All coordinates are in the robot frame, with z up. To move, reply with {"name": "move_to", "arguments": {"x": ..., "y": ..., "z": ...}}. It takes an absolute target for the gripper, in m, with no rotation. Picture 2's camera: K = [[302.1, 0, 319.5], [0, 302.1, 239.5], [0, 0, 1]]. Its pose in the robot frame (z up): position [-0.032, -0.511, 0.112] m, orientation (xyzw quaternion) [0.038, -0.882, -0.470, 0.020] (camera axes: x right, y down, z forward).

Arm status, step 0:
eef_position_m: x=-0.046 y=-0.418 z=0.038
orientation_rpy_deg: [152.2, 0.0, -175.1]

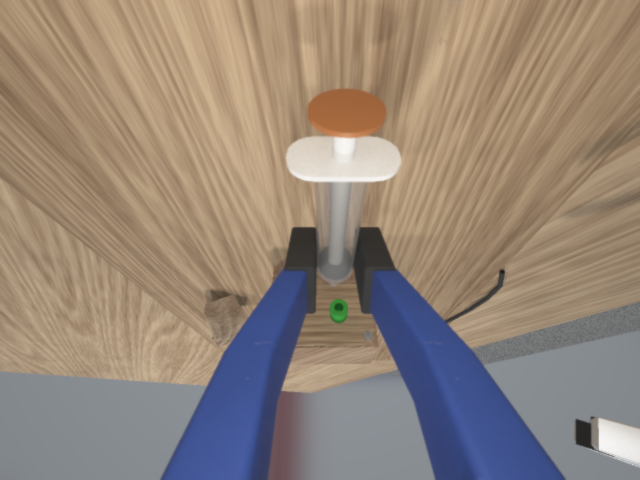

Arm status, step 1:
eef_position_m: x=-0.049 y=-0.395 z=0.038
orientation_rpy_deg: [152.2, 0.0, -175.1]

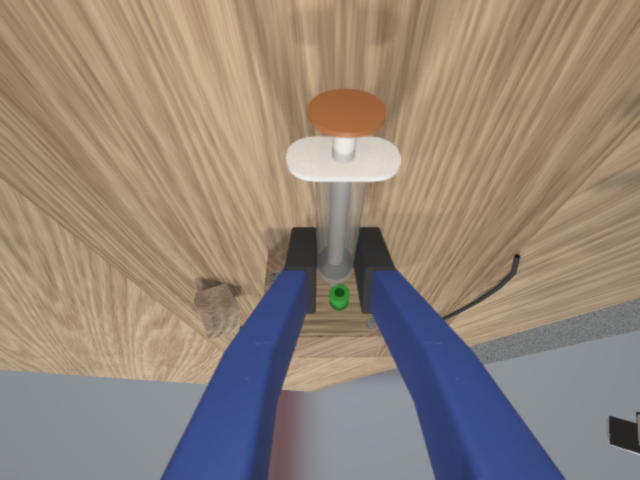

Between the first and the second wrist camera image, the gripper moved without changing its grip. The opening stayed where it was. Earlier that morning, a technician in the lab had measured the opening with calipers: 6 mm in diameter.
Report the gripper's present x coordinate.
-0.049
